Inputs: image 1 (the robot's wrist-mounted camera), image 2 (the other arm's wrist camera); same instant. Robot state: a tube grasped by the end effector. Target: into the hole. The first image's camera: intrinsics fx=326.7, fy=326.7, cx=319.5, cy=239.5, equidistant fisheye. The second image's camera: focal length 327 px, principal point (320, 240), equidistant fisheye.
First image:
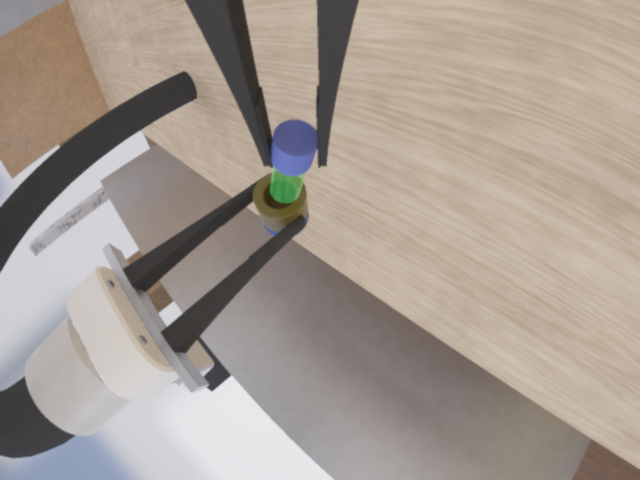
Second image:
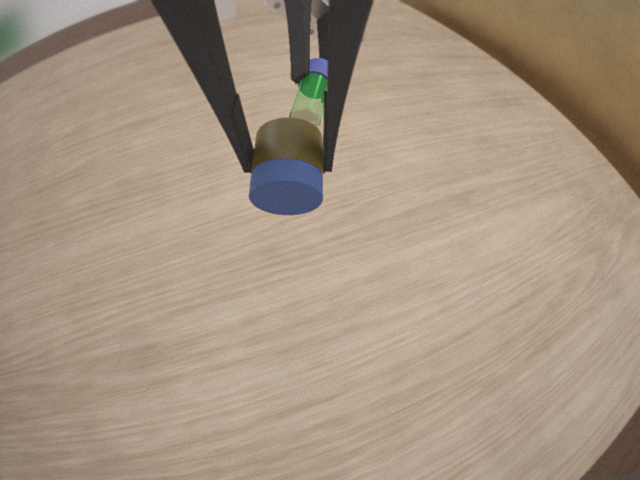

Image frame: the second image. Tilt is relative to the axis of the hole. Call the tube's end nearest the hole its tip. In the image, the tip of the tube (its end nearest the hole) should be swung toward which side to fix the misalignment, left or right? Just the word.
right
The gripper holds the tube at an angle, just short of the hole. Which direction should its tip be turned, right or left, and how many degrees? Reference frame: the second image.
Right, 9 degrees
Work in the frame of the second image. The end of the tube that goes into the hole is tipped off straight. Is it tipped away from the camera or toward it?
toward
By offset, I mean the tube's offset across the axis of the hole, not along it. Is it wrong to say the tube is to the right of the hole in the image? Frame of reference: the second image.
No
